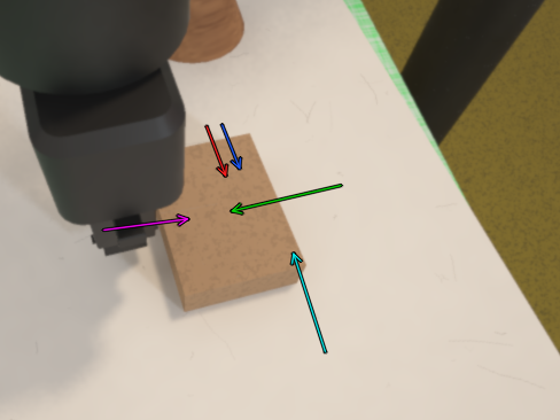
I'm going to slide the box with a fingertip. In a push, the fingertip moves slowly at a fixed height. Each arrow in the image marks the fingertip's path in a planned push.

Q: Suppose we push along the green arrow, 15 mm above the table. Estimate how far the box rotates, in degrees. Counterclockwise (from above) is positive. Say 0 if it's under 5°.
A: 0
